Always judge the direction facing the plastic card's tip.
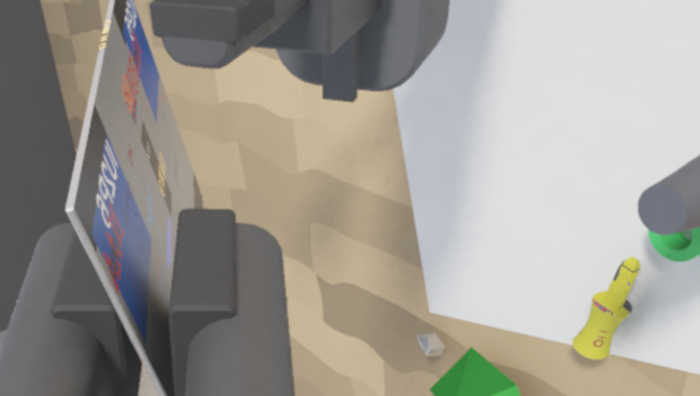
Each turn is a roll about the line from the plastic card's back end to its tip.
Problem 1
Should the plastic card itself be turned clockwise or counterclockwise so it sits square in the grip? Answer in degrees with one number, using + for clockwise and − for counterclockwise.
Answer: -15.2
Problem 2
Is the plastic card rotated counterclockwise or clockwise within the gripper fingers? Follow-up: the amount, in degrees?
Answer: clockwise, 15.2°
